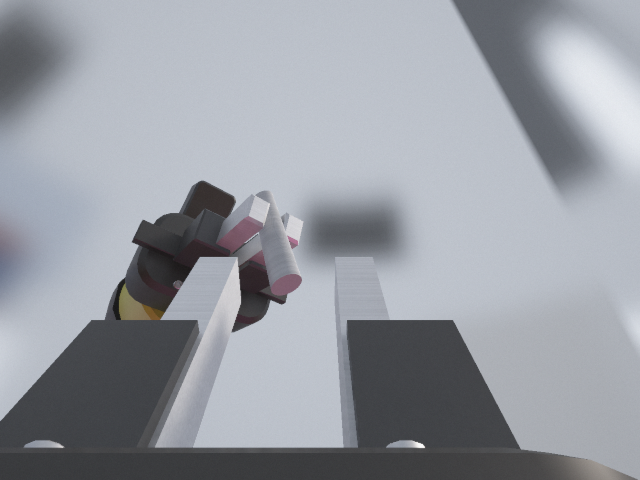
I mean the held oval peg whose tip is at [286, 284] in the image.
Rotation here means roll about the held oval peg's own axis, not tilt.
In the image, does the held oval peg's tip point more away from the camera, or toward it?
toward

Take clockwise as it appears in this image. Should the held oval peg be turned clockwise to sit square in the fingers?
no

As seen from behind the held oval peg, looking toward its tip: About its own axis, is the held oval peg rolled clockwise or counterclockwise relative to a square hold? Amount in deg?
counterclockwise, 31 degrees

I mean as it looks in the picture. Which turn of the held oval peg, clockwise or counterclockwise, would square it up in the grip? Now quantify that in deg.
counterclockwise, 31 degrees

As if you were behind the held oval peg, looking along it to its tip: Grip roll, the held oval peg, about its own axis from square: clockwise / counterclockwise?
counterclockwise
